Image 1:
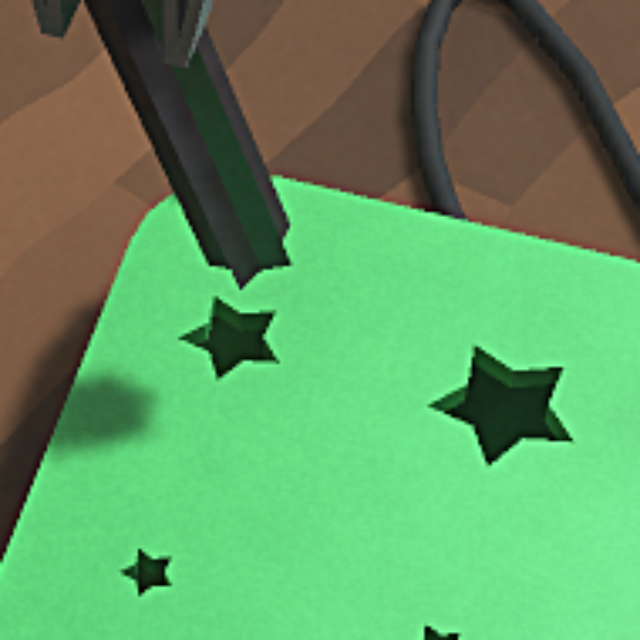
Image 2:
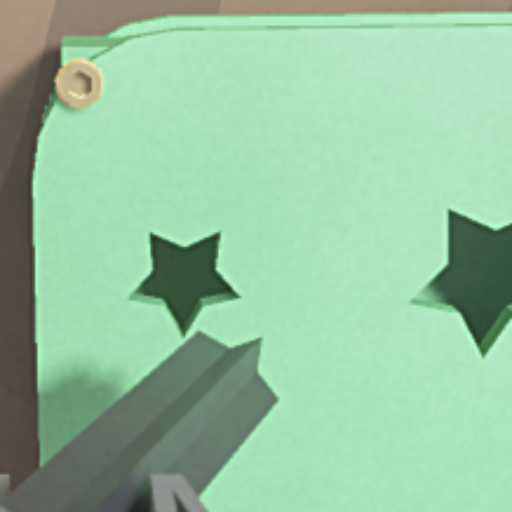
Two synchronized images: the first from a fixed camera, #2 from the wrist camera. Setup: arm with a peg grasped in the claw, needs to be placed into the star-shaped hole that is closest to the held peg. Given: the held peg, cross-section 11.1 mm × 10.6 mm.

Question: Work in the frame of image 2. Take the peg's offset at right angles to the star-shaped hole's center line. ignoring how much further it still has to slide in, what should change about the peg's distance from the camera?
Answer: make it closer
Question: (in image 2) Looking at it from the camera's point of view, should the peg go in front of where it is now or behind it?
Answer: front
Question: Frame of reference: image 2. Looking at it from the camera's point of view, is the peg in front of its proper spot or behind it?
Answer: behind
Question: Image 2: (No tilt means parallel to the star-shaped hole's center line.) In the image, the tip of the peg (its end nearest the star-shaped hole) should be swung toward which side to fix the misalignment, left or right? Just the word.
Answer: left
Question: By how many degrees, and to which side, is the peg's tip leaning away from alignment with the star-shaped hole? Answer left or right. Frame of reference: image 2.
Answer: 20 degrees, right
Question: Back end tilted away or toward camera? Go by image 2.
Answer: toward
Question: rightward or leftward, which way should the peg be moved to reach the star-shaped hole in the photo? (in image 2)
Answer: leftward
